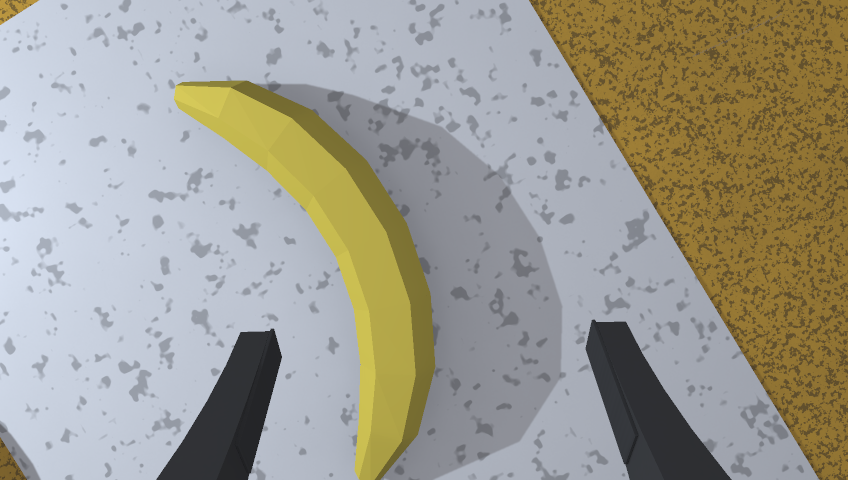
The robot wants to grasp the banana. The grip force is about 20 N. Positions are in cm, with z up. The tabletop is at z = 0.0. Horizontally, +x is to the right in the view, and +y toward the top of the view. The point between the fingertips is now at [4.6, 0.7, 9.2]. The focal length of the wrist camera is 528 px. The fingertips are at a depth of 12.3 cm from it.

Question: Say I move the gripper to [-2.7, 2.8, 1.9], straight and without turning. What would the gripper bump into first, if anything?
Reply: The banana
